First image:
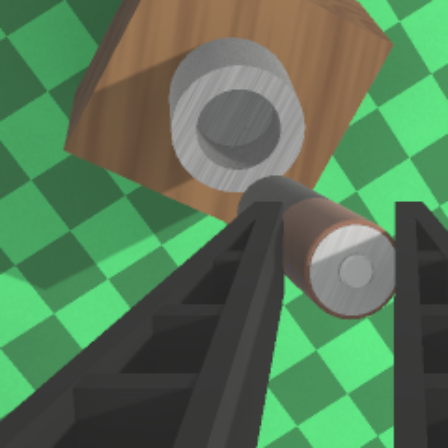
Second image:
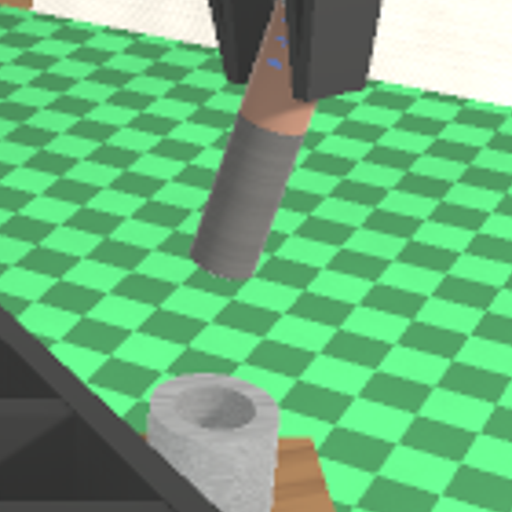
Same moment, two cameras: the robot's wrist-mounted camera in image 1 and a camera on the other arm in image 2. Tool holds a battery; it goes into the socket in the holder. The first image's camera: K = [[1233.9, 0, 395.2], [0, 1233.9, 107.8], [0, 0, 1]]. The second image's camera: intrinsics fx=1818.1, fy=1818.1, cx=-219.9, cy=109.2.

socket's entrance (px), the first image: [238, 129]
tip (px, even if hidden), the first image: [274, 212]
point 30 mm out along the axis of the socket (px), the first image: [254, 195]
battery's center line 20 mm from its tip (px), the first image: [305, 235]
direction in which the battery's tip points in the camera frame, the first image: [-0.28, -0.05, 0.96]
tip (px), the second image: [220, 264]
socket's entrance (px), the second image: [214, 407]
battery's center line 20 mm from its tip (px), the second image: [261, 151]
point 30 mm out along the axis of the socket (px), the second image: [227, 246]
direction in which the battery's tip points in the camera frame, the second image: [-0.22, 0.90, 0.39]
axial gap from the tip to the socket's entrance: 28.9 mm
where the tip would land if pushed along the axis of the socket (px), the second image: [208, 420]
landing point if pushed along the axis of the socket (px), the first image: [256, 147]

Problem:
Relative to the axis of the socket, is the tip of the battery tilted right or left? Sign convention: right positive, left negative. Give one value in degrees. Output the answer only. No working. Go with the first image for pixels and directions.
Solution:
-8

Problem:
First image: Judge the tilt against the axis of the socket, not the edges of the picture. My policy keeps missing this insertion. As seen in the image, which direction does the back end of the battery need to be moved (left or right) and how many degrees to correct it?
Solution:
Left, 8 degrees

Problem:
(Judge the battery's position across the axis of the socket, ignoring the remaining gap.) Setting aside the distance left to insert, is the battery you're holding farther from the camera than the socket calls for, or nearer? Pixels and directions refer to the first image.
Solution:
Farther

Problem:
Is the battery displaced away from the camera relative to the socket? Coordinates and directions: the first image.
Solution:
Yes

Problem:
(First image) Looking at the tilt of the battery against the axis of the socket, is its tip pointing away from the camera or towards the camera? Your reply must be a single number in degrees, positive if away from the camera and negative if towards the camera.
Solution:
11

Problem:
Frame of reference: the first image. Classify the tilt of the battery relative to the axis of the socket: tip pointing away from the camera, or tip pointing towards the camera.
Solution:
away

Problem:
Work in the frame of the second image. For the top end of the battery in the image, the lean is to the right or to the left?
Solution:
right

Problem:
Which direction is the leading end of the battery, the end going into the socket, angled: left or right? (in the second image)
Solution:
left
